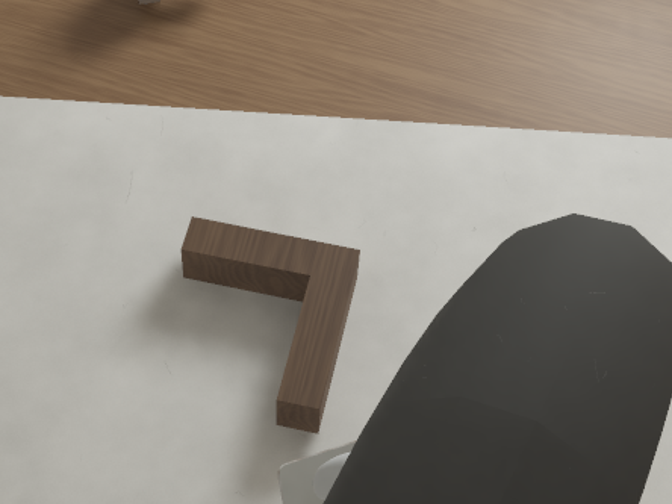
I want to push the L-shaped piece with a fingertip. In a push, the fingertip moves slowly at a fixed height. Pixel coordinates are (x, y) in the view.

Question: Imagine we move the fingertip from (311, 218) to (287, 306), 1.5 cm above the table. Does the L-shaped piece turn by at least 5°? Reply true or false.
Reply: false
